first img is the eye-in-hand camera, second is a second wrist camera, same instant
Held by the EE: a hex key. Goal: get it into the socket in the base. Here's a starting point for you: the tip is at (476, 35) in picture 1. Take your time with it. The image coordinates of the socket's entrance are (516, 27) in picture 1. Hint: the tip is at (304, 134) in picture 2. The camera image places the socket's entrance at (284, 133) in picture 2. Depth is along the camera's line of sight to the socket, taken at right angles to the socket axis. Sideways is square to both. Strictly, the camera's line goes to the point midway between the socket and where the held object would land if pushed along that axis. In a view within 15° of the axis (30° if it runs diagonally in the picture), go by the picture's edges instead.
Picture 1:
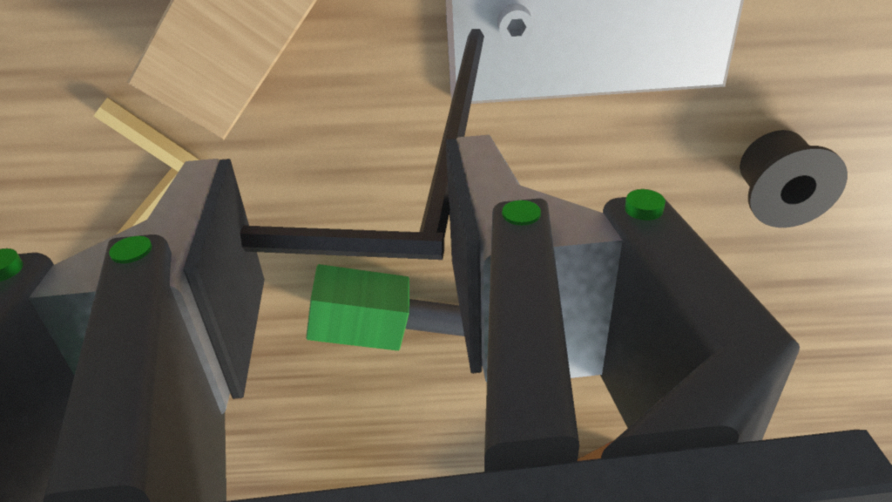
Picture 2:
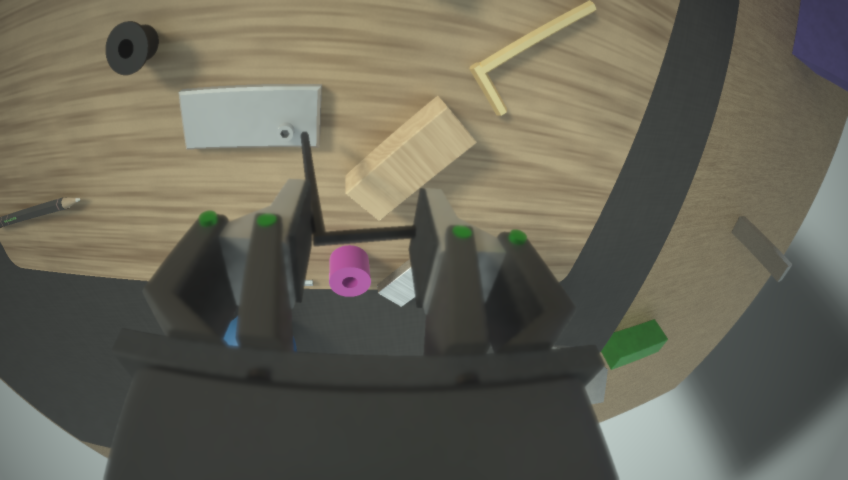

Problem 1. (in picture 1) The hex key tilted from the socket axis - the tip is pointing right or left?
Right
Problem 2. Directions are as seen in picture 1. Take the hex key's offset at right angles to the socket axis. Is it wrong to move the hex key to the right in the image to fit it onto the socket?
No
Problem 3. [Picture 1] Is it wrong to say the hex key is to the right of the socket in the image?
Yes
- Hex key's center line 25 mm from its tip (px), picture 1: (466, 79)
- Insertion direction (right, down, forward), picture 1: [-0.04, -0.62, 0.78]
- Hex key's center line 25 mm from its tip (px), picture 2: (307, 155)
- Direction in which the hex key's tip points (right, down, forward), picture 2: [-0.31, -0.60, 0.73]
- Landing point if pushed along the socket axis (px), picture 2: (305, 133)
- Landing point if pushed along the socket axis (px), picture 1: (475, 32)
